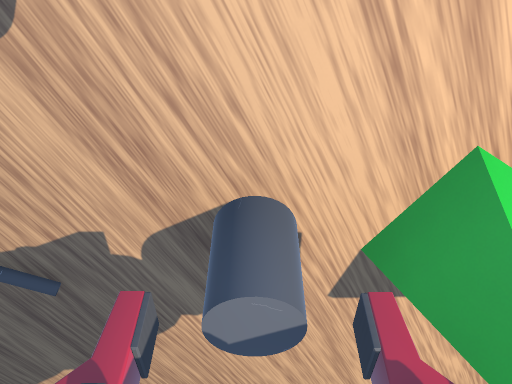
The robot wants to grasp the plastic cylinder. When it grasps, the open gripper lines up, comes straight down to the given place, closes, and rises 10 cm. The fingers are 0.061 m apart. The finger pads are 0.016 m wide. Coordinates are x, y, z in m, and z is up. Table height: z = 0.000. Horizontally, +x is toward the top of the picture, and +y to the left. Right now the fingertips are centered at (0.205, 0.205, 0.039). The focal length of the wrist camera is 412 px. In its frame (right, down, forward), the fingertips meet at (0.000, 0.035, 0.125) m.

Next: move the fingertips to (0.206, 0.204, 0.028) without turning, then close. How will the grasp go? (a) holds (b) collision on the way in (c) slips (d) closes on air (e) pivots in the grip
a

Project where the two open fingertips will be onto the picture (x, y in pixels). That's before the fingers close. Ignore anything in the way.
(162, 278) and (350, 279)

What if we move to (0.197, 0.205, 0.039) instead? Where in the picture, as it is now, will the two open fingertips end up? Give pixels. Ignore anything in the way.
(159, 323) and (352, 324)

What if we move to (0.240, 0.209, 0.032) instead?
(123, 207) and (355, 208)
